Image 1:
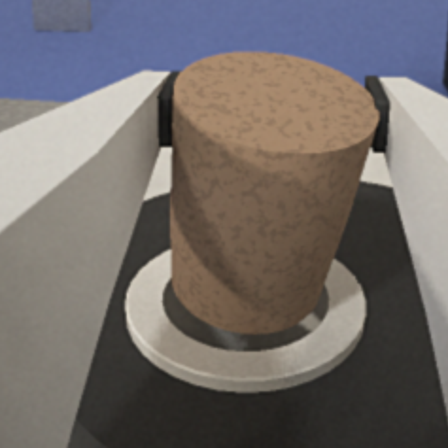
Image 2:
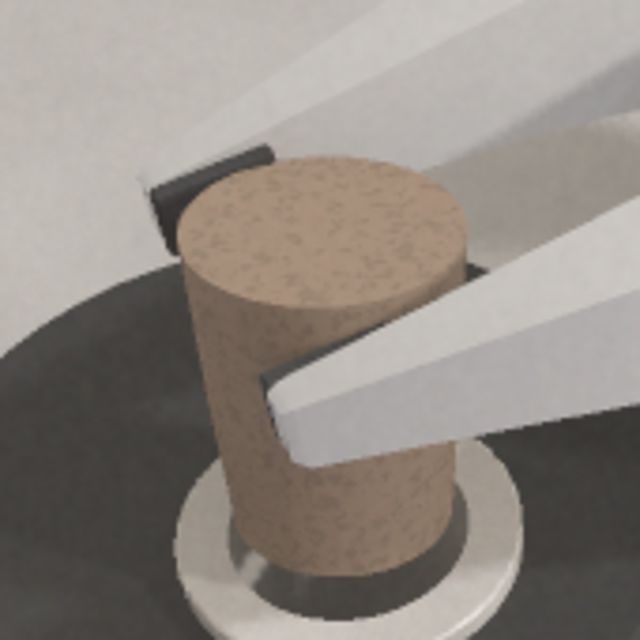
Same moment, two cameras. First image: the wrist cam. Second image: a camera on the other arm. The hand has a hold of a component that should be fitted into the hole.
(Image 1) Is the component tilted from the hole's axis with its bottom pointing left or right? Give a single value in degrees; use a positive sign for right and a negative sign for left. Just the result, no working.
-6
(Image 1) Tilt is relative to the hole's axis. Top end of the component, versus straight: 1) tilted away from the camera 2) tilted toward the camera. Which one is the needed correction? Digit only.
1
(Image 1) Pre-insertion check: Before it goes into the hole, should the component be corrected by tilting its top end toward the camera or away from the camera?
Its top end should be tilted 7° away from the camera.
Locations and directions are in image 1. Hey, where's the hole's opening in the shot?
[245, 296]
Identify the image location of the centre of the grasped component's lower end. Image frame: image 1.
[246, 279]
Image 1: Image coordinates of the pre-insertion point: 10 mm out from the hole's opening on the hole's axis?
[246, 251]
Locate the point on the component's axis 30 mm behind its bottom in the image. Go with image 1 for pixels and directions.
[270, 137]
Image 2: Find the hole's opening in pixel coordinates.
[348, 526]
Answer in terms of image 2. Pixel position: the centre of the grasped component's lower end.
[343, 505]
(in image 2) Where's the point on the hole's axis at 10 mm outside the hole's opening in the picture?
[338, 469]
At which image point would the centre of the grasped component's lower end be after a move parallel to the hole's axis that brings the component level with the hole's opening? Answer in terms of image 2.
[347, 527]
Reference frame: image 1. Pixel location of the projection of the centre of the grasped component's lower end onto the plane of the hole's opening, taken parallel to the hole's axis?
[245, 296]
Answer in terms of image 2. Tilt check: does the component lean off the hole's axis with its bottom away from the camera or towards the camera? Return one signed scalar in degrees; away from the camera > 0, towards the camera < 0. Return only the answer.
-8
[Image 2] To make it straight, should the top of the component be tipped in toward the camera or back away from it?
It should be tipped 8 degrees in toward the camera.
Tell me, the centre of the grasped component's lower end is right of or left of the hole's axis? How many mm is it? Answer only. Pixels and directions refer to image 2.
left, 0.2 mm
